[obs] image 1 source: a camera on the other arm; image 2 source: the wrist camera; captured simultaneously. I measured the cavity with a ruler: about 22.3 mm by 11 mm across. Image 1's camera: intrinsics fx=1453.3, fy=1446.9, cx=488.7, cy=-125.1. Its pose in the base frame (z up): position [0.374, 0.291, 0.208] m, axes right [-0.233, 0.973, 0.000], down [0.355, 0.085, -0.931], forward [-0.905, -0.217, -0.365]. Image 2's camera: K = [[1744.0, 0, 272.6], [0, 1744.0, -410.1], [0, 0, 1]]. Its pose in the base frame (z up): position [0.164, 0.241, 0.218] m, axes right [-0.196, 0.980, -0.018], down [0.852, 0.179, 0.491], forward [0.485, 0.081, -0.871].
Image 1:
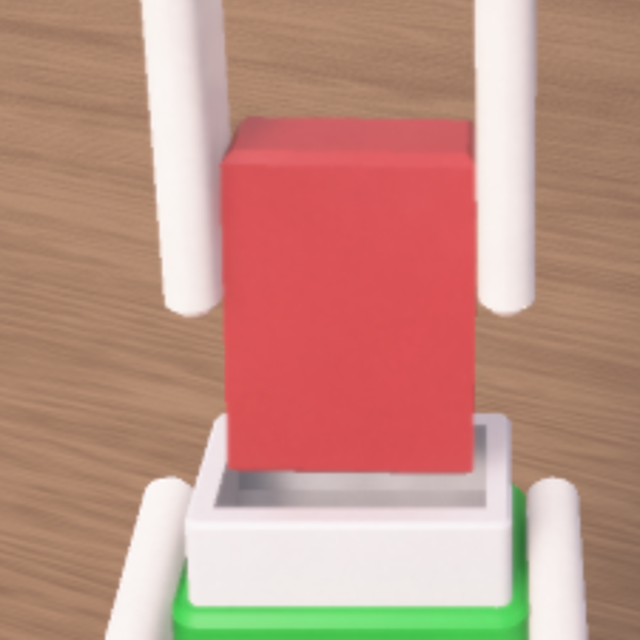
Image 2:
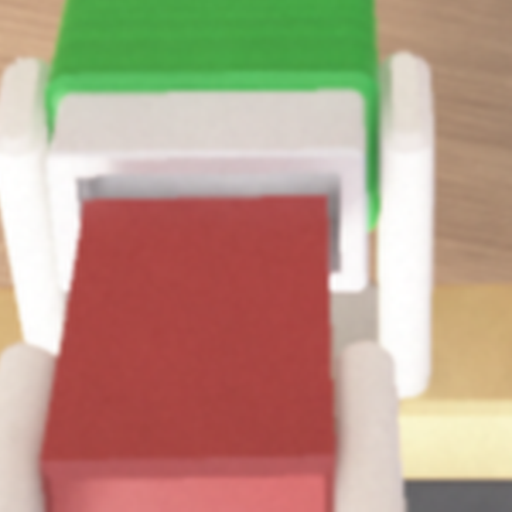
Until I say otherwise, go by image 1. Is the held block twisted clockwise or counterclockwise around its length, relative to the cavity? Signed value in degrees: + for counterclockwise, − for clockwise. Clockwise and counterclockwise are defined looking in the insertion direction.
0
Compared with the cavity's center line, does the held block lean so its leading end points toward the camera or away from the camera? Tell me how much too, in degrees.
Toward, 3°
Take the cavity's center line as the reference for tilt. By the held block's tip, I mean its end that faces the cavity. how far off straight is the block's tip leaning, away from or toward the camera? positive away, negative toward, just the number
-3°
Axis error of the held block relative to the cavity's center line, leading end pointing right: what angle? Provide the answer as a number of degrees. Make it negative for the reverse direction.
-1
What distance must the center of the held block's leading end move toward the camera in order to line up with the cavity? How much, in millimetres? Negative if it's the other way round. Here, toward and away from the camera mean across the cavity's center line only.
+0.4
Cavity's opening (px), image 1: (355, 464)
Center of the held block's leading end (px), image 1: (355, 447)
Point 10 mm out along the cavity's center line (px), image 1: (352, 361)
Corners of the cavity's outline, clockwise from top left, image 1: (236, 424), (486, 424), (485, 507), (213, 507)
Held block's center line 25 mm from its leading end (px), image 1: (353, 174)
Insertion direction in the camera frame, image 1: [0.00, 0.97, 0.25]
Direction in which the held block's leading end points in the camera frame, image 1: [-0.02, 0.98, 0.20]
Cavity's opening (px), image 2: (209, 225)
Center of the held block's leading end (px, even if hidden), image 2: (207, 233)
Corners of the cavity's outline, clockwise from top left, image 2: (73, 175), (340, 172), (342, 274), (83, 276)
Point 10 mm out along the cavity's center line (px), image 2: (202, 316)
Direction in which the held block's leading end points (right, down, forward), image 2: [0.01, -0.34, 0.94]
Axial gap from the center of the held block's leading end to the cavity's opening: 1.4 mm
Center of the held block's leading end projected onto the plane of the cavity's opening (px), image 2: (208, 221)
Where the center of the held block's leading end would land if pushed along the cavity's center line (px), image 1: (355, 461)
